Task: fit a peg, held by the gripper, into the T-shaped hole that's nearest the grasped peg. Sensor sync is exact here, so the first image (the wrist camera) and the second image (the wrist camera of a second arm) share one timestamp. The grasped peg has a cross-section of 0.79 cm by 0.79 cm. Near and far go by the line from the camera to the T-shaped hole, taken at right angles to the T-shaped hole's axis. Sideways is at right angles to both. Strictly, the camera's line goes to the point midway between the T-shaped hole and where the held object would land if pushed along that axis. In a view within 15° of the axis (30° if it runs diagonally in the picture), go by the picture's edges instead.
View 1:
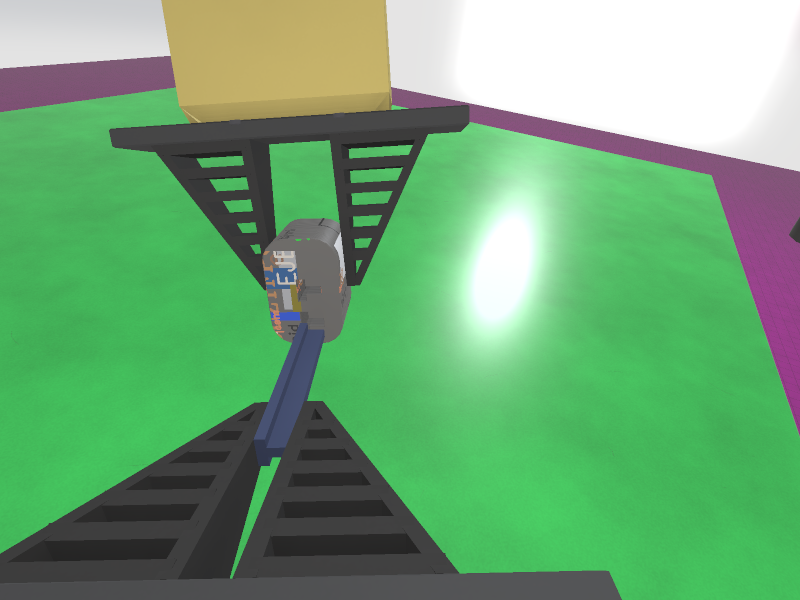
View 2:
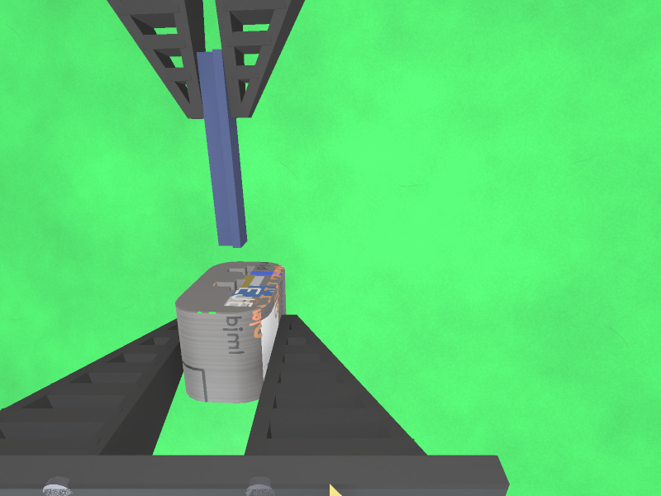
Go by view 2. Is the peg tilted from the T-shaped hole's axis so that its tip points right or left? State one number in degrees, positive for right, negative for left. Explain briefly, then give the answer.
Tip at (232, 244)
50 mm back along its center line: (214, 75)
If it were straight, that would be at (220, 75)
The difference has a component of 5.6 px left
At about 3.67 px/mm, that's 5.6 / 3.67 = 1.5 mm
Its back end leans asin(1.5 / 50) = 2° that way, so its tip points right
Answer: 2
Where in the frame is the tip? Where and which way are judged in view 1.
(312, 333)
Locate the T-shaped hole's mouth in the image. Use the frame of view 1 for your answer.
(312, 322)
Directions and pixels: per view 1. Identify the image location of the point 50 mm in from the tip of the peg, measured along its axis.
(279, 434)
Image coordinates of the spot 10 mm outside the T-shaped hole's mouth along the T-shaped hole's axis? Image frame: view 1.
(306, 336)
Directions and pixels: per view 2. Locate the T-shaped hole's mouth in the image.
(239, 269)
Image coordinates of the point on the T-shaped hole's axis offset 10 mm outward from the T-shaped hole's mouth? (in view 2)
(237, 240)
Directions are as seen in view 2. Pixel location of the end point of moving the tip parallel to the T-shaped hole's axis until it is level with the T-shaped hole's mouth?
(234, 270)
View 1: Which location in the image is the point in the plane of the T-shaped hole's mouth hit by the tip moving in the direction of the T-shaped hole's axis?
(317, 321)
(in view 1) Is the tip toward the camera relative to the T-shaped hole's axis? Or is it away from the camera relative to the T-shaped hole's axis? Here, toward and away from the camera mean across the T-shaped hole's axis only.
Toward
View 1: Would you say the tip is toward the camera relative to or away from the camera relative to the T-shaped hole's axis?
Toward
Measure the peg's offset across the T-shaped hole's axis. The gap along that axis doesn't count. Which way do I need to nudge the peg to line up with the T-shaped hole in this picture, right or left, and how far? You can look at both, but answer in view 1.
Left, 1.5 mm
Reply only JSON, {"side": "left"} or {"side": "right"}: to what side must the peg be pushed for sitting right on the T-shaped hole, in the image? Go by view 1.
{"side": "left"}
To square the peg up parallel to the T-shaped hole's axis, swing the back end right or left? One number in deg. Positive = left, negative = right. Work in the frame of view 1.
2
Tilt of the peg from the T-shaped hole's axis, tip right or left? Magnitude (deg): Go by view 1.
Left, 2 deg
